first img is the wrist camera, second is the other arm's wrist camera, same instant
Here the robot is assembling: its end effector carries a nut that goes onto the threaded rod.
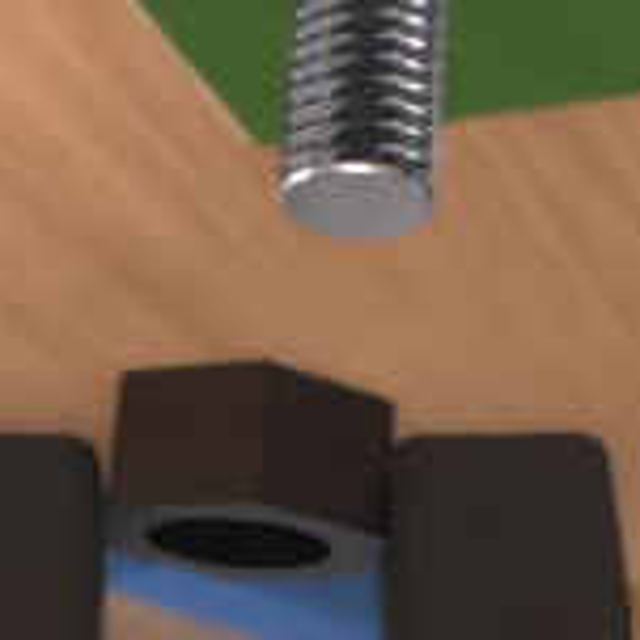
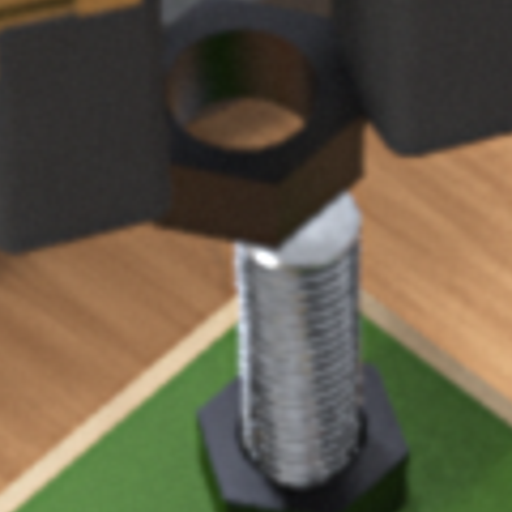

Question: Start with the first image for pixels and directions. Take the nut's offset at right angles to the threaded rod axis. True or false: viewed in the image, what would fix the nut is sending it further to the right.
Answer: True
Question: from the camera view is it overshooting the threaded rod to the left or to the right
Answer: to the left
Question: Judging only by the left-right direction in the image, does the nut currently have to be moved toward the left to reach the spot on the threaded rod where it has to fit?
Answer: No
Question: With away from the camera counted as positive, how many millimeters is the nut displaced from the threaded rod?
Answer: 2.0 mm
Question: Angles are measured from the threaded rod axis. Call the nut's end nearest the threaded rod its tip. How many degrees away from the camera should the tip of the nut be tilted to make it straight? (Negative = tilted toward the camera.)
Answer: 3°
